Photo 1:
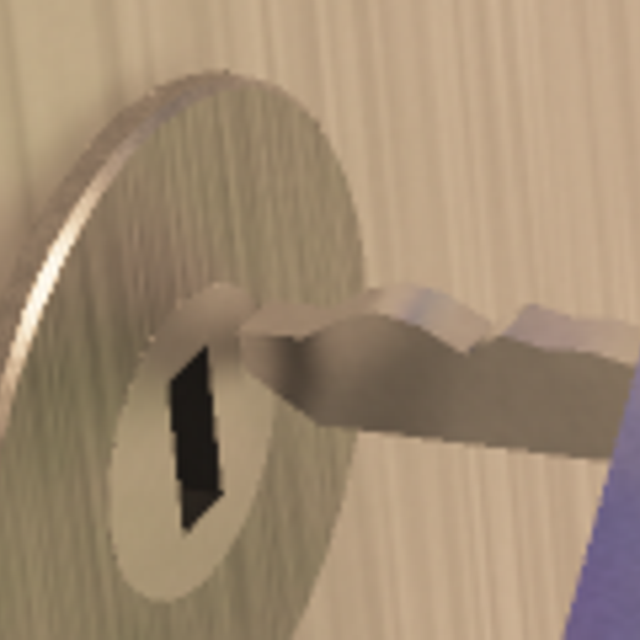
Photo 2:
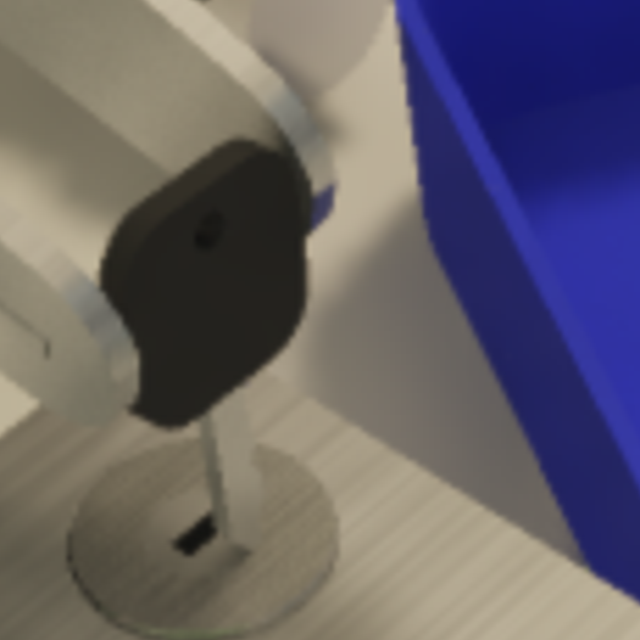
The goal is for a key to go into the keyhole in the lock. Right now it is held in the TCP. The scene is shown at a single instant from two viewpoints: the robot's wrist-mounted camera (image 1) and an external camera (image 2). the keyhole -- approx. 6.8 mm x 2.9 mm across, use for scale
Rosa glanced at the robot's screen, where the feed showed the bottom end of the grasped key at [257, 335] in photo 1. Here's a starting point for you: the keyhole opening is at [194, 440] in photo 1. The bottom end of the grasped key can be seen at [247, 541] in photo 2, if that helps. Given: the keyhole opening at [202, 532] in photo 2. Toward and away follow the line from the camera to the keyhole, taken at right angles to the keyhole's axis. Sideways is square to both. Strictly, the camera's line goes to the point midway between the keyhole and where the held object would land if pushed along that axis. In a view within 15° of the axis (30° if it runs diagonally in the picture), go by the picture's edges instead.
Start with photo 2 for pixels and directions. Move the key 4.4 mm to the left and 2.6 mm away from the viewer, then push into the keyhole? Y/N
No. Swing the key's rear end 2.1° to the left and 3.8° toward the viewer, pivoting on its leading end. Turn it 2.4° clockwise, as seen from its rear end. Then make that move, and guide it straight in.
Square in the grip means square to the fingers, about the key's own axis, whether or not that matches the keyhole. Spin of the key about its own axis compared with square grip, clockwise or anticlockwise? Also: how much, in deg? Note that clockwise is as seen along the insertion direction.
Anticlockwise, 0.2°
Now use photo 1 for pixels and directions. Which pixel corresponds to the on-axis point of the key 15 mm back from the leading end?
[582, 373]
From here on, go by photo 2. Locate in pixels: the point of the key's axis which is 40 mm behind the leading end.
[197, 229]
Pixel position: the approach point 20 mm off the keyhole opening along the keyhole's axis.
[170, 393]
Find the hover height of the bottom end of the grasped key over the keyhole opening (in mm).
0.2 mm
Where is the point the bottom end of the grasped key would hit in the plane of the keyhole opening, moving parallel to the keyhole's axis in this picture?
[248, 543]
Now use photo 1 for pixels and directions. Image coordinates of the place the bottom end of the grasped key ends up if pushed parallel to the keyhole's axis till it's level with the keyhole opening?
[251, 334]
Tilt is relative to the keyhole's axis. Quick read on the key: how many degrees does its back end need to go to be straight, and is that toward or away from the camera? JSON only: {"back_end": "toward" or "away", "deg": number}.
{"back_end": "away", "deg": 3.8}
